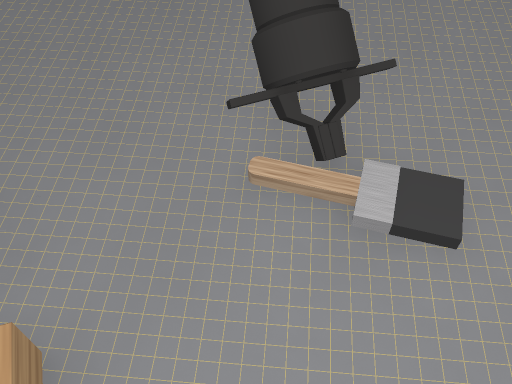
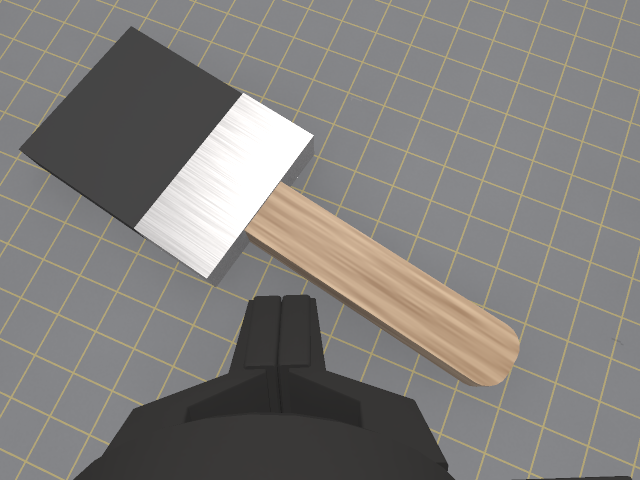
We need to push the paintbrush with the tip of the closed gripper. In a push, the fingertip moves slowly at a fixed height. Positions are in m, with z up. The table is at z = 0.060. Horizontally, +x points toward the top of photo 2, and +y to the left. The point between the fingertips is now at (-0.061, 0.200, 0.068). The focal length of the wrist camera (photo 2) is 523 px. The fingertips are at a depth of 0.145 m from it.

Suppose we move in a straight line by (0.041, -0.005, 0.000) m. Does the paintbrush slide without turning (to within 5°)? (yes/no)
no
